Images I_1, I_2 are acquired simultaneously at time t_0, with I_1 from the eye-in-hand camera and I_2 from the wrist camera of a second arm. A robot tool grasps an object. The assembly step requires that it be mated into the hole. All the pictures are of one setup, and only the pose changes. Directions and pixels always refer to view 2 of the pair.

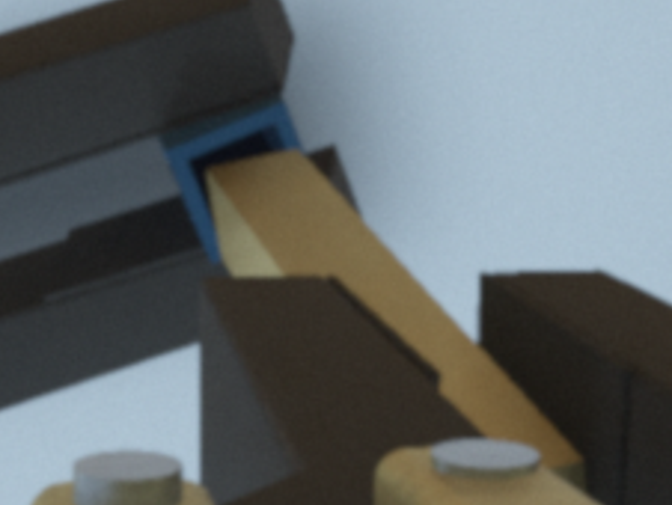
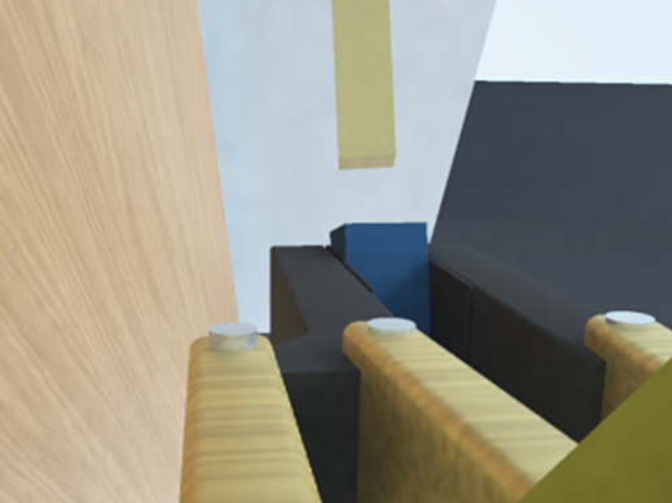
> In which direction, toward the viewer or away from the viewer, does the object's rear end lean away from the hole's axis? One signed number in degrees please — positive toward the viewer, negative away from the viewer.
-2.9
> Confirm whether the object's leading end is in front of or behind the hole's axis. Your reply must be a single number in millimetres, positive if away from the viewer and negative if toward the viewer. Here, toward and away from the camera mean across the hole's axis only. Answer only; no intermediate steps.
-0.5
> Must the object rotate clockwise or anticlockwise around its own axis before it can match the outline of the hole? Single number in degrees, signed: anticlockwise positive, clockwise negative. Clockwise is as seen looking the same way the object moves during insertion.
11.9
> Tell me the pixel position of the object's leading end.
(366, 162)
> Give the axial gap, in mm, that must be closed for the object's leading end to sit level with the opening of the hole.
10.1 mm

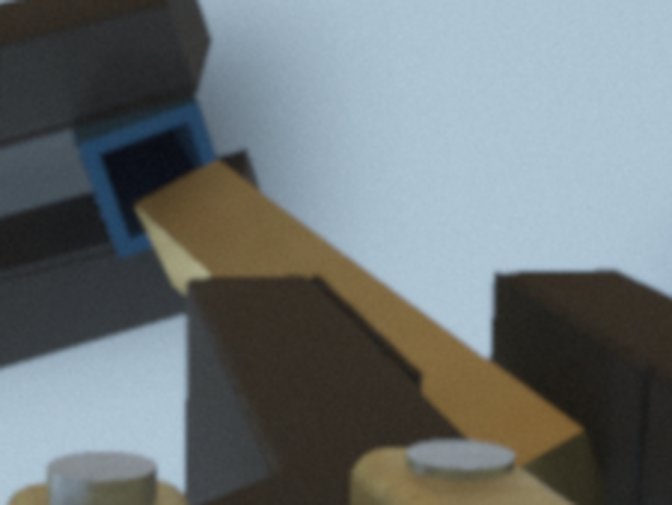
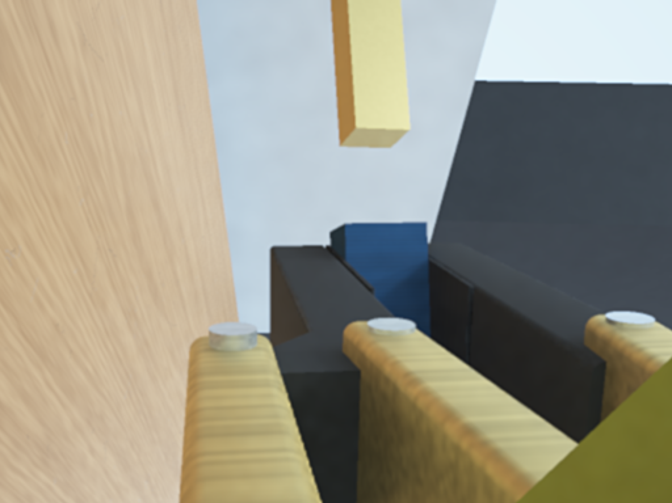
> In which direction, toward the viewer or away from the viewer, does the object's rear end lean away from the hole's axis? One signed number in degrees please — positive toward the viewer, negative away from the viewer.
-7.7
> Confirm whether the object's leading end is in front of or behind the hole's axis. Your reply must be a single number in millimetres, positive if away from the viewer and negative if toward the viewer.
1.3
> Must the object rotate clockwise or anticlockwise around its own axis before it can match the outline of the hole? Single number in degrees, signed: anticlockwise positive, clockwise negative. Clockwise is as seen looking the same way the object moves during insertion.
-6.0
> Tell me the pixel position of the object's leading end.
(374, 138)
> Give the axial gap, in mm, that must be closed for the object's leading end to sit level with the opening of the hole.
14.2 mm
